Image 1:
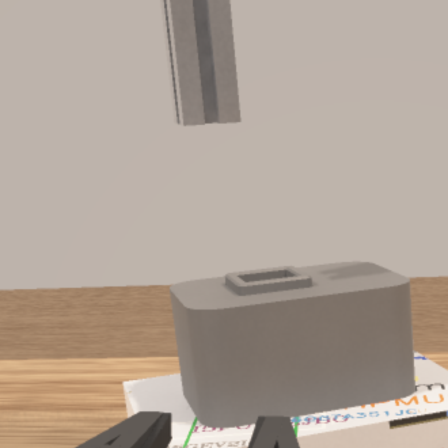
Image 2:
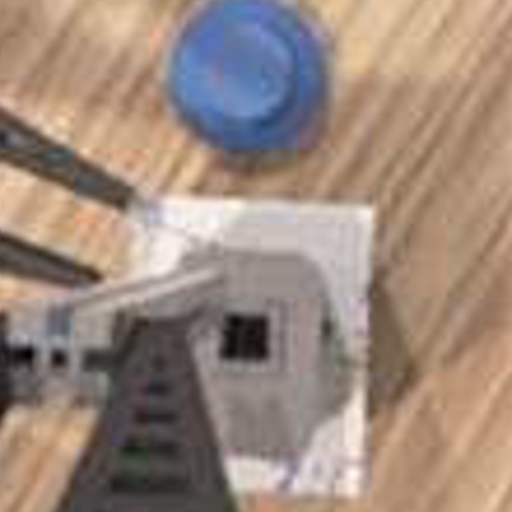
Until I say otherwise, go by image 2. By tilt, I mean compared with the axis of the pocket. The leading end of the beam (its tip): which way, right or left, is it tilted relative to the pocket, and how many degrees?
Right, 2°

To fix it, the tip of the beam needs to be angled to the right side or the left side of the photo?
It needs to be angled to the left side.

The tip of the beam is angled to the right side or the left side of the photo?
It is angled to the right side.

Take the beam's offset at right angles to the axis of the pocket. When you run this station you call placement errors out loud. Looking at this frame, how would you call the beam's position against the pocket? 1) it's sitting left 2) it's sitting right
1

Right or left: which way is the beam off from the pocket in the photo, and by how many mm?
Left, 7.2 mm

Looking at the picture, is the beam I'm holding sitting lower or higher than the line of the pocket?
higher

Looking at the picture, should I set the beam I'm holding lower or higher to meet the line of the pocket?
lower
